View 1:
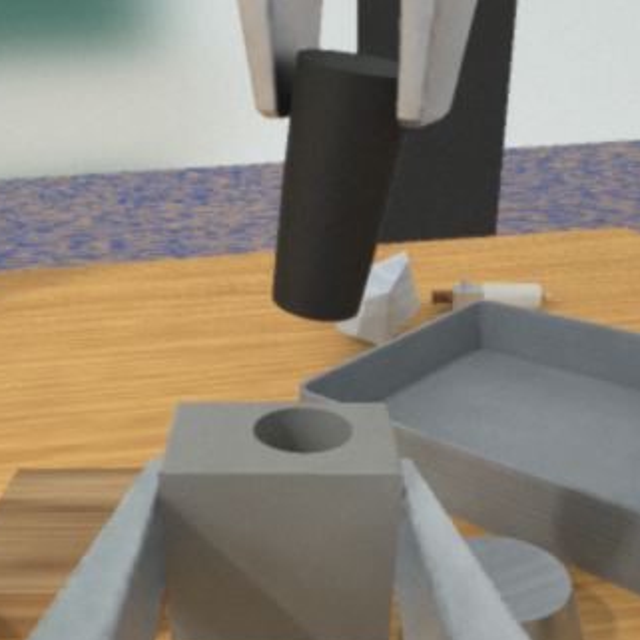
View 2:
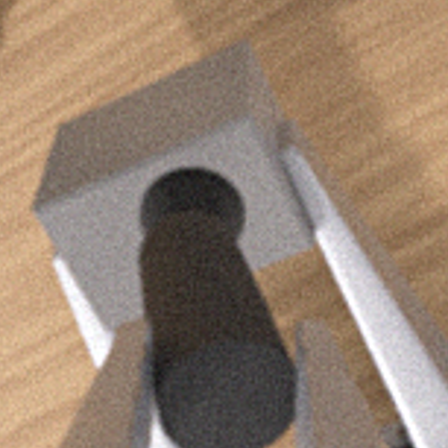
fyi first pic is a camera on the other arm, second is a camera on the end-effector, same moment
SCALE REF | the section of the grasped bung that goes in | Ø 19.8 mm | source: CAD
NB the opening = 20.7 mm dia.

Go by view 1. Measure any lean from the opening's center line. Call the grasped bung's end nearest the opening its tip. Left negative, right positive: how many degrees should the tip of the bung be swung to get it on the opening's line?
8°

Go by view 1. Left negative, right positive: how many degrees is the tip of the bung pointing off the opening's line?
-8°

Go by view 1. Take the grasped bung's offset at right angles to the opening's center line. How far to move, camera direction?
4.4 mm toward the camera.

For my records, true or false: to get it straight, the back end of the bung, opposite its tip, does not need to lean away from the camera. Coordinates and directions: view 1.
False

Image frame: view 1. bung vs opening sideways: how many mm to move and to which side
1.9 mm, left

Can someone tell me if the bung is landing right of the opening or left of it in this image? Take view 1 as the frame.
It's landing right of it.

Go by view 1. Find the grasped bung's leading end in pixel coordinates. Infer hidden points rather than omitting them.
(315,302)

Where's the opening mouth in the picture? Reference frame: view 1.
(303,429)

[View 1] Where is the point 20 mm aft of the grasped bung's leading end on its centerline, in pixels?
(334,200)

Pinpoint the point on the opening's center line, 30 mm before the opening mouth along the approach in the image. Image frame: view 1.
(306,287)

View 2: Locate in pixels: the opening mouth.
(192,215)

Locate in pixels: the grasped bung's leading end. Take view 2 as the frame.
(188,256)

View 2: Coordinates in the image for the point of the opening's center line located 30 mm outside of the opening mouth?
(187,293)

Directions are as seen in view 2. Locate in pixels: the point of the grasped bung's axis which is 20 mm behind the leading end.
(205,317)

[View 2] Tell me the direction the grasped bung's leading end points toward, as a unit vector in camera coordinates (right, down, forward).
[-0.15, -0.53, 0.83]

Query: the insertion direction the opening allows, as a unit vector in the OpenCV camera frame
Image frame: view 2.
[0.01, -0.52, 0.86]

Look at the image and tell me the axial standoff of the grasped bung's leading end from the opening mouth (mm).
25.7

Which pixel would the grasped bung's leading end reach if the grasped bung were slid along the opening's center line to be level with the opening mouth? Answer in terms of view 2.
(192,193)

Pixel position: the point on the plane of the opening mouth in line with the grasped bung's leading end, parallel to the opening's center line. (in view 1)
(312,419)

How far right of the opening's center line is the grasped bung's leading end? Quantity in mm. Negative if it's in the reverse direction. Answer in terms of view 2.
-0.3
